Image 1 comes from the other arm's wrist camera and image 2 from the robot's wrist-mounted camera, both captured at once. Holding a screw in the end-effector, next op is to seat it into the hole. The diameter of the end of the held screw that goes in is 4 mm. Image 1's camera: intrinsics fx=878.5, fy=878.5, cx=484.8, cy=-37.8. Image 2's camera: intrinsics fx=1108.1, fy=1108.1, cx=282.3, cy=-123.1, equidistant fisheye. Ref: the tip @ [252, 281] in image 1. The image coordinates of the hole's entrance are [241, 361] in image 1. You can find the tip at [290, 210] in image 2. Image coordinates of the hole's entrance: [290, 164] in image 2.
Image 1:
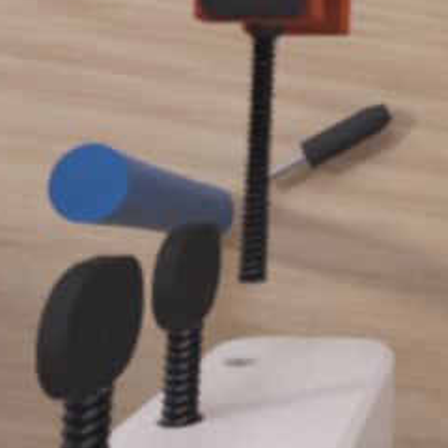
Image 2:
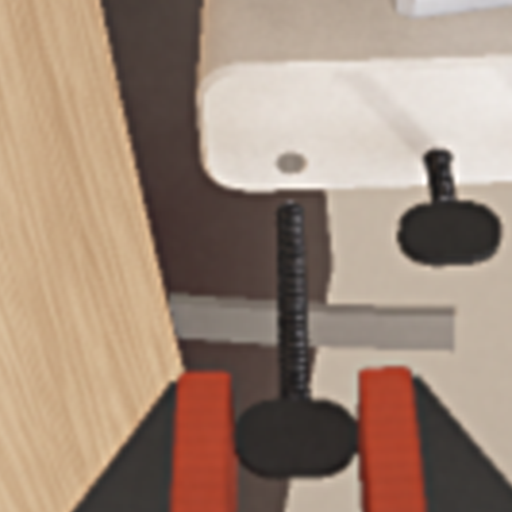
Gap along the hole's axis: 9.8 mm
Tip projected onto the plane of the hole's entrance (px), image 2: [288, 160]

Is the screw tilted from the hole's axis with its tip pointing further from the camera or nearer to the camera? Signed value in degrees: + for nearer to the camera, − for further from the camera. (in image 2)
0
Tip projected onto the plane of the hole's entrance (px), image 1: [248, 360]

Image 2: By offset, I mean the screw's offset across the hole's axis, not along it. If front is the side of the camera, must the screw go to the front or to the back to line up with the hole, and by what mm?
To the back, 0.8 mm.

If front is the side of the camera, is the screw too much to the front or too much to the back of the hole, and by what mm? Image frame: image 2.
Too much to the front, 0.8 mm.
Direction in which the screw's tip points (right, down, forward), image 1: [-0.01, 0.99, -0.16]
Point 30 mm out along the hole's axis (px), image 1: [253, 124]
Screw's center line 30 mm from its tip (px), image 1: [263, 51]
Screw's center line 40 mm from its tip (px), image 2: [296, 460]

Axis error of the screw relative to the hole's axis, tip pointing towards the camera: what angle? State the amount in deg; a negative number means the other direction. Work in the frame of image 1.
0

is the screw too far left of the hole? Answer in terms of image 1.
no
